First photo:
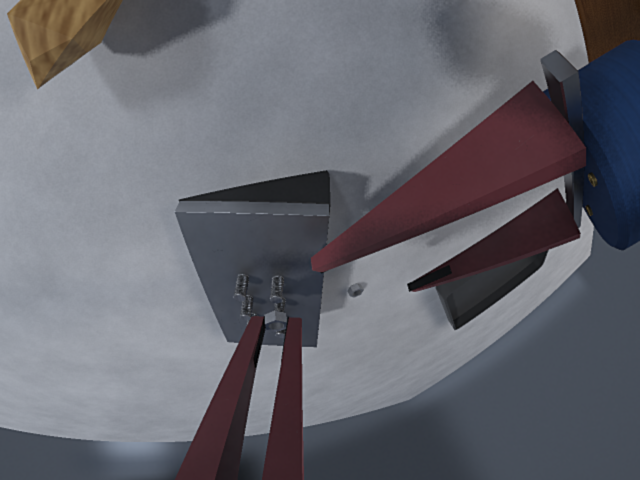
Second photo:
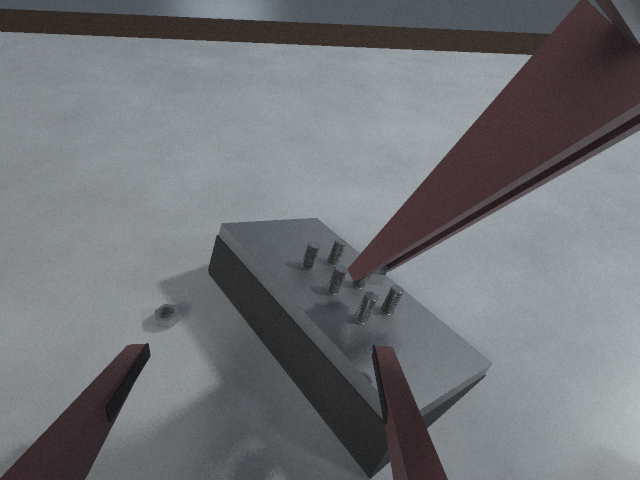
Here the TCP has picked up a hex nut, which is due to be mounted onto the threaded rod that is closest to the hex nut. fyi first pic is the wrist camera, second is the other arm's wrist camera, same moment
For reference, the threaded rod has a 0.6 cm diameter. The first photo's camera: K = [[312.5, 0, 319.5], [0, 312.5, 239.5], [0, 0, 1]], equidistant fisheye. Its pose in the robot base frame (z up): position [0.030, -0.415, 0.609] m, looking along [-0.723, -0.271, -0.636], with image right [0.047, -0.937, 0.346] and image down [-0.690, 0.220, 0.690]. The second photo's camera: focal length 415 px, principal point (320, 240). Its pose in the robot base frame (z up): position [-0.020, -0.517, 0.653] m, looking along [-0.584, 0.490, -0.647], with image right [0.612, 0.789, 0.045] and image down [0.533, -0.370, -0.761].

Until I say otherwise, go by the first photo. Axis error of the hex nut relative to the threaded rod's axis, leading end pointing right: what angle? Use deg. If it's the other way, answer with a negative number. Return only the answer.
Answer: -8

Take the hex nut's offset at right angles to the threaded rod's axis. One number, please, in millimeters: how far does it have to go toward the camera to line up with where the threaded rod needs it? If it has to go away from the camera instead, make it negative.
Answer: +3.8 mm

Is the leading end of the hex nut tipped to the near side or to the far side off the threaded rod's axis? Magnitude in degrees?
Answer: Far side, 2 deg

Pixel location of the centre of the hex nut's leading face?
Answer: (275, 316)

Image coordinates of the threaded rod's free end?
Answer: (275, 300)

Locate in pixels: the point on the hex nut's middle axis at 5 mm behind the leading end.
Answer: (276, 325)

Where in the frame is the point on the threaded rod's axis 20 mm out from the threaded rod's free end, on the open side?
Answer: (272, 339)

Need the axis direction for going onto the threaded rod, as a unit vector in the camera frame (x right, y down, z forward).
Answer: [0.00, -0.72, 0.69]

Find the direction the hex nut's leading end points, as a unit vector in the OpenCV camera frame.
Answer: [-0.14, -0.71, 0.69]

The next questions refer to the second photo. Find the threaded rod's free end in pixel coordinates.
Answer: (372, 295)

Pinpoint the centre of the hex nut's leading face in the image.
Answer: (371, 276)

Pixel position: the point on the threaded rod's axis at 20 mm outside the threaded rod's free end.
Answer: (392, 253)

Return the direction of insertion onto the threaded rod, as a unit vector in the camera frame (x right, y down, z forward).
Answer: [-0.32, 0.84, 0.43]

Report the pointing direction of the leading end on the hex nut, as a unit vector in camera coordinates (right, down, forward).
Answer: [-0.22, 0.82, 0.53]

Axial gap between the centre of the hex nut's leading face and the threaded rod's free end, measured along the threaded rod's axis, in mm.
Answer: 6.4 mm

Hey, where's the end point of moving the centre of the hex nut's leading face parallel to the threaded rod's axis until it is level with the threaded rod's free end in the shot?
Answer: (365, 289)

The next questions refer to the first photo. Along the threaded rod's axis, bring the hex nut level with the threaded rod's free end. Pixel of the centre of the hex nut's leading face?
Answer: (276, 304)
